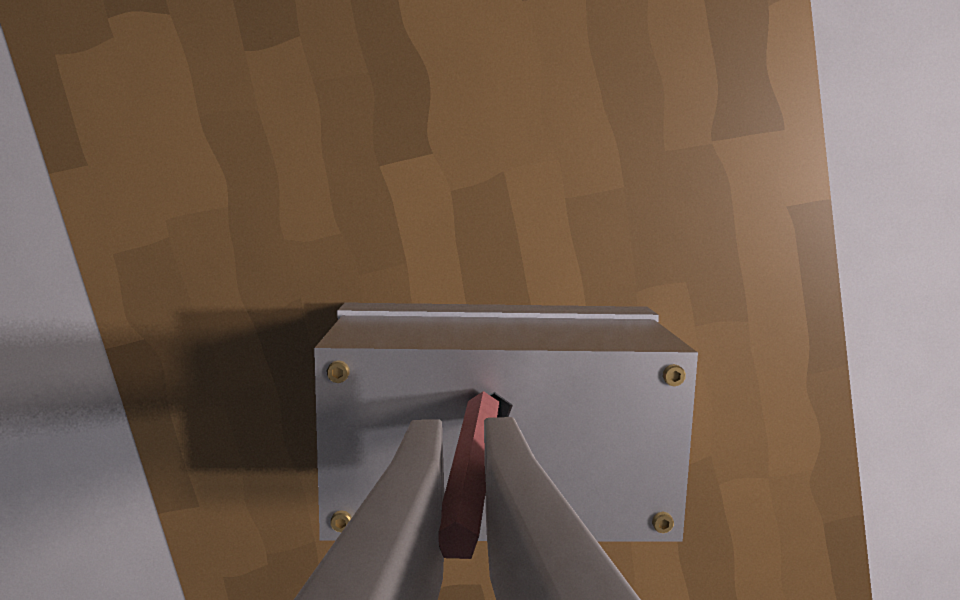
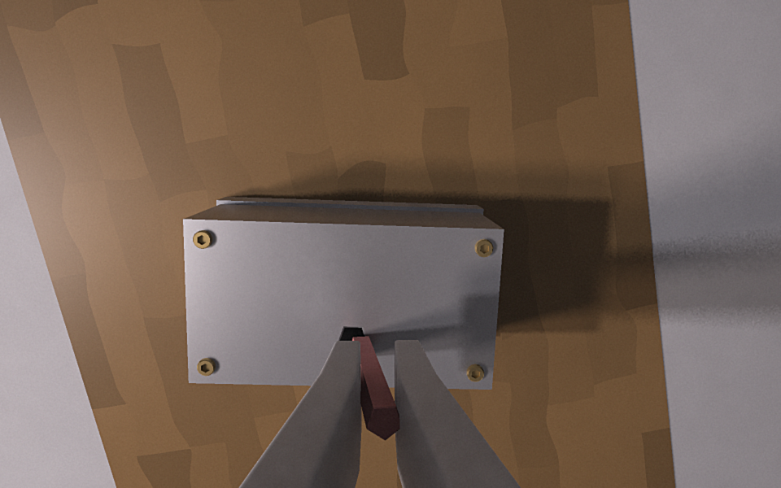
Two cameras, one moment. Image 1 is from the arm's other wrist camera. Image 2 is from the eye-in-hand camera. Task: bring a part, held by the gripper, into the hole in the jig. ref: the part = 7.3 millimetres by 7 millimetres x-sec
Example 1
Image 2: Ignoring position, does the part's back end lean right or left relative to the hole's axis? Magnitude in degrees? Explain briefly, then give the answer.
Leading end at (361,346)
50 mm back along its center line: (383,417)
If it were straight, that would be at (354,439)
The difference has a component of 27.0 px right
At about 4.98 px/mm, that's 27.0 / 4.98 = 5.4 mm
Its back end leans asin(5.4 / 50) = 6° that way, so its leading end points left
=> 6° right
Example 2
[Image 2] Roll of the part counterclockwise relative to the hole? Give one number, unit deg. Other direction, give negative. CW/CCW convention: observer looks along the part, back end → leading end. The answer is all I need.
2
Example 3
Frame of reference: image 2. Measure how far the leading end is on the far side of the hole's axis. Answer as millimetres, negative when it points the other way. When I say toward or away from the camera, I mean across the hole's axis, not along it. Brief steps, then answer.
Image 2: leading end at (361,346), hole at (352,339)
Image 1: leading end at (483,405), hole at (493,410)
Let g be the gap along the axis, d the offset away from image 2's camera, and s the offset to the right in image 2
s ≈ 2.6 mm
In image 2 it looks 2.0 mm out along the axis: 0.35 g + 0.93 d - 0.02 s = 2.0
In image 1 it looks -1.4 mm out along the axis: 0.35 g - 0.92 d - 0.2 s = -1.4
Solving: g = 1.7 mm, d = 1.6 mm
=> 1.6
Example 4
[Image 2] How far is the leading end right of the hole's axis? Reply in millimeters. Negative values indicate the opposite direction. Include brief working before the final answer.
Leading end at (361,346), hole at (352,339)
Gap along the axis ≈ 1.6 mm
Pushed straight in, it lands at (361,345)
Its miss has a component of 8.8 px right
Scale that way ≈ 3.41 px/mm
Offset = 8.8 / 3.41 = 2.6 mm
=> 2.6
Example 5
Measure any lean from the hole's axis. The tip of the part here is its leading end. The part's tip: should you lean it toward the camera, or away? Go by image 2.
toward
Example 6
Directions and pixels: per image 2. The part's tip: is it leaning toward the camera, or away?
away
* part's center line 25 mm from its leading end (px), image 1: (473,458)
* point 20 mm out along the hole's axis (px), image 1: (498,443)
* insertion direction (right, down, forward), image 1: [-0.03, -0.18, 0.98]
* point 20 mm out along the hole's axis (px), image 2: (349,366)
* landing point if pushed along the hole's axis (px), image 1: (483,403)
